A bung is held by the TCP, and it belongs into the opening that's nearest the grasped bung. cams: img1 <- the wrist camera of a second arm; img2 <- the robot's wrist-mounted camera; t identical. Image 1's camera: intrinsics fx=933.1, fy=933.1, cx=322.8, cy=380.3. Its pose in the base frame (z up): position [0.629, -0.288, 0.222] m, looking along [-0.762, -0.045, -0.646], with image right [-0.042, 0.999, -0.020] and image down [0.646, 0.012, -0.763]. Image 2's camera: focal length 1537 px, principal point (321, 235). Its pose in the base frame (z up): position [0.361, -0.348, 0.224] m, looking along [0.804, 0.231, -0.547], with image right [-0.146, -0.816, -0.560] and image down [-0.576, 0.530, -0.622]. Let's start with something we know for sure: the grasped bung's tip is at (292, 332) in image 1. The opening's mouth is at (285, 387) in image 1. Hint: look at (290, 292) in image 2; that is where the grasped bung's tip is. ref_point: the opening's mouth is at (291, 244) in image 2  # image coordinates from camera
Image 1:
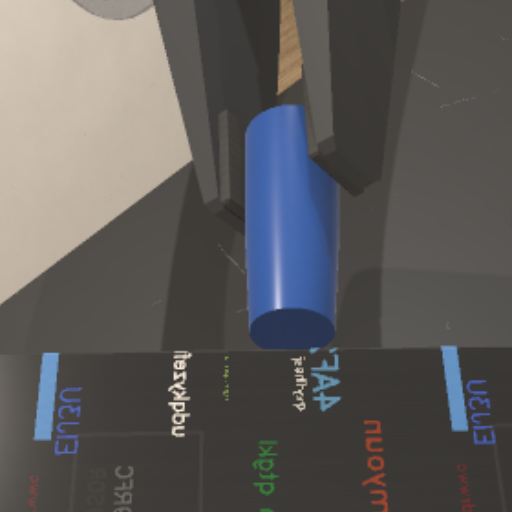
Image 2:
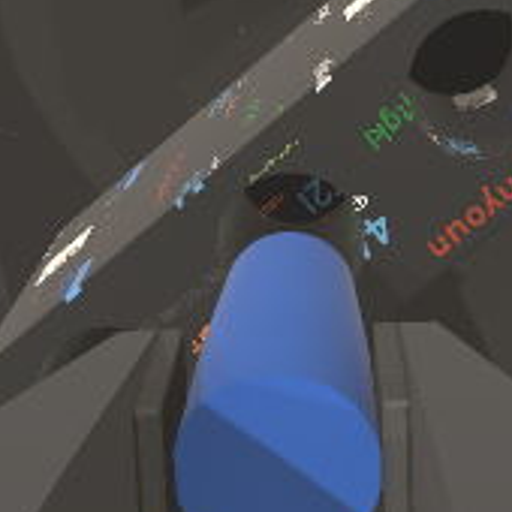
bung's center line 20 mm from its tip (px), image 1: (292, 241)
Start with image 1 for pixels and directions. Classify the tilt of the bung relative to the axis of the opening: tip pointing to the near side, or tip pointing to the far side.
near side
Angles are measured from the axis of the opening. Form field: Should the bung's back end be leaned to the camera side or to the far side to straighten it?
The back end should be leaned 2° to the camera side.
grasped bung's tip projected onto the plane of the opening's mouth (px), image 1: (294, 392)
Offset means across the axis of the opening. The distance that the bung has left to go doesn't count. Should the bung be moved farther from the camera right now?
No
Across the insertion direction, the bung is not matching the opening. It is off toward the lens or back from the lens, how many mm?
Back from the lens, 2 mm.
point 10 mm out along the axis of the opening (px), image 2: (289, 267)
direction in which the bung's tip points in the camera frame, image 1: [0.02, 0.86, -0.51]
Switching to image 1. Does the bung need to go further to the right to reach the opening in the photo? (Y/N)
N
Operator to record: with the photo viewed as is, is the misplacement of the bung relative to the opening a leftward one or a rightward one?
Rightward
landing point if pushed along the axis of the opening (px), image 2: (292, 264)
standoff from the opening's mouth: 12 mm
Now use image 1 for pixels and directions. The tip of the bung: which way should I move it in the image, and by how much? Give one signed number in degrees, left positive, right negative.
-2°
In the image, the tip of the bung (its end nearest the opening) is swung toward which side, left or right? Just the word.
left
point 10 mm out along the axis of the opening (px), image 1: (283, 335)
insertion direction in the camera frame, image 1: [0.05, 0.88, -0.47]
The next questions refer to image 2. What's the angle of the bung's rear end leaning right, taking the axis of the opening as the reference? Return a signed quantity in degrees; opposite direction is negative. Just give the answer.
0
